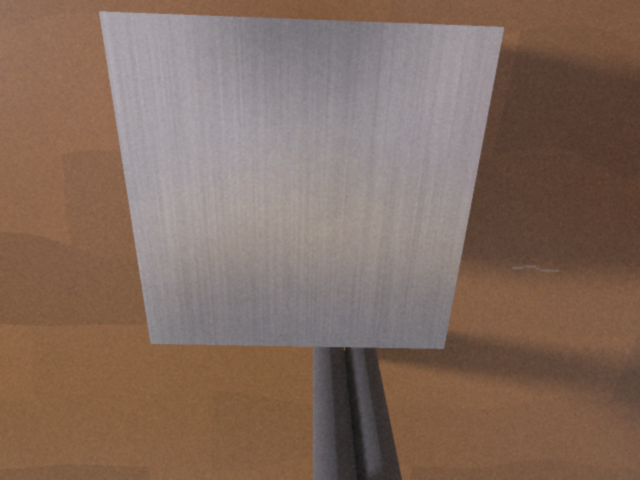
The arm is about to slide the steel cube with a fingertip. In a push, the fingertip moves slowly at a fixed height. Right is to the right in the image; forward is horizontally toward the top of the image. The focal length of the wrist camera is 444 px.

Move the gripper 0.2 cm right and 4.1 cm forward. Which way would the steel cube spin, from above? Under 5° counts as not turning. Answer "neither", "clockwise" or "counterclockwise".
counterclockwise
